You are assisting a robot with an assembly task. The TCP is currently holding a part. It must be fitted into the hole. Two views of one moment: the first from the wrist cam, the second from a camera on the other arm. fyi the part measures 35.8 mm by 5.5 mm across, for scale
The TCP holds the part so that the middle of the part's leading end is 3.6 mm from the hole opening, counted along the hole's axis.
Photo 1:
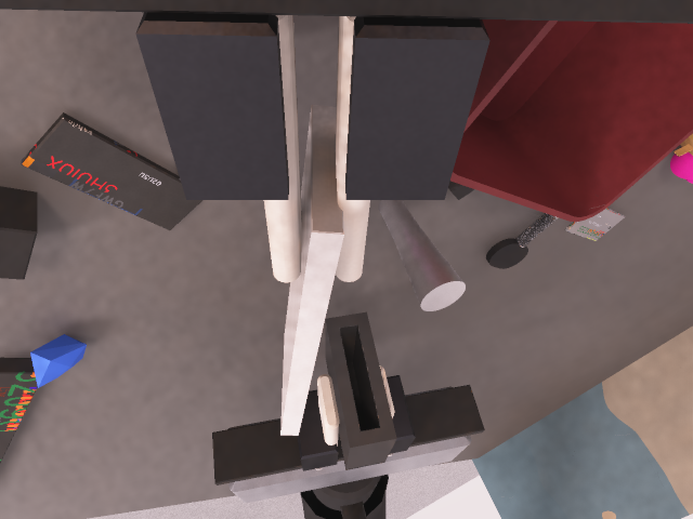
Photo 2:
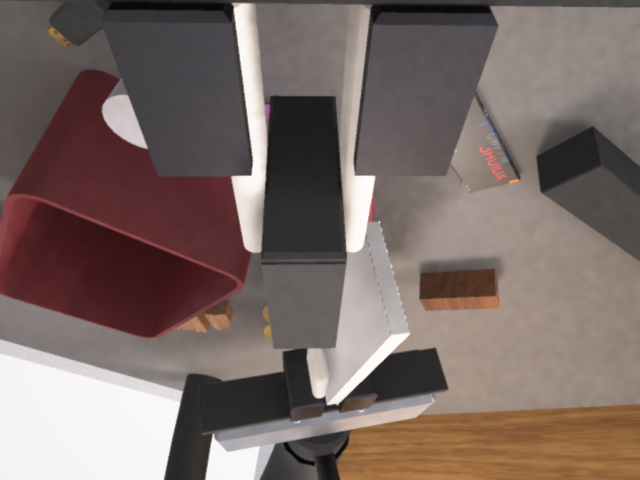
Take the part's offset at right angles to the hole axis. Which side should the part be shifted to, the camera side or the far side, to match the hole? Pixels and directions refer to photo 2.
The camera side, 4.4 mm.
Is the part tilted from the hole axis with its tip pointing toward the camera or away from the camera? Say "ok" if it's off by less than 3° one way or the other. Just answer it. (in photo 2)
Toward
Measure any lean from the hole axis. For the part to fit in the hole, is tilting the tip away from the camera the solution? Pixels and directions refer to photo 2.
Yes
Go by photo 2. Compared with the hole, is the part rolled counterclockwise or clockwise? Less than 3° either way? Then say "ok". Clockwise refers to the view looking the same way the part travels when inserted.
Clockwise
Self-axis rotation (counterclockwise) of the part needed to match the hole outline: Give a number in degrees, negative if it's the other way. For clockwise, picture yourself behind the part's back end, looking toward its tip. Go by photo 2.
9.2
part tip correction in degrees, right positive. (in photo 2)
-9.0
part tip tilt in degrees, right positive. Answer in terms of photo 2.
9.0
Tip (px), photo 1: (290, 381)
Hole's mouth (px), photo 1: (358, 374)
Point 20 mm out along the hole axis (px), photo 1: (362, 353)
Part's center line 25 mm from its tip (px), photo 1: (296, 344)
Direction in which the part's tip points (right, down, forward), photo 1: [-0.15, 0.62, 0.77]
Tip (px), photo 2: (384, 274)
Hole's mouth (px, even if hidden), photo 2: (304, 270)
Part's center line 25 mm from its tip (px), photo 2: (363, 307)
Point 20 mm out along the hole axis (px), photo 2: (304, 304)
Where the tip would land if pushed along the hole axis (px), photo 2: (386, 267)
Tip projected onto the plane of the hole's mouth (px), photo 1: (291, 385)
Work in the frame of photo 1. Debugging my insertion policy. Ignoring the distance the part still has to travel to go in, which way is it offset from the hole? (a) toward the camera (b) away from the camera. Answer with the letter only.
a
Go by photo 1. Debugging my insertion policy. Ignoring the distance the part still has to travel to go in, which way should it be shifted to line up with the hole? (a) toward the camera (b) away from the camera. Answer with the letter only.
b
